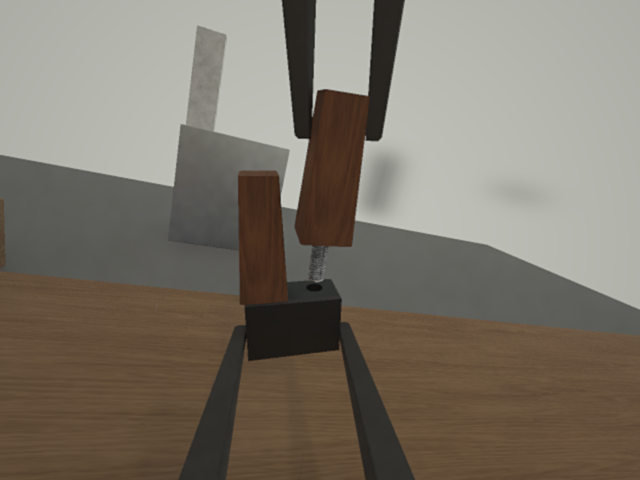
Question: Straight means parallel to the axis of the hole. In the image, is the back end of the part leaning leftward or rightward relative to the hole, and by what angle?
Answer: Rightward, 6°

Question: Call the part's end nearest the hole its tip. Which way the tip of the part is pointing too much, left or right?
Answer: It points too much to the left.

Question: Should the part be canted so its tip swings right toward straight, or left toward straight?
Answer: Right

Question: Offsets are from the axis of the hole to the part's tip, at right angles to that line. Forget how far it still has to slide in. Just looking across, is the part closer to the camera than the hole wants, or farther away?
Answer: closer

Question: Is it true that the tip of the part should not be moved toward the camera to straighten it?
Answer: No
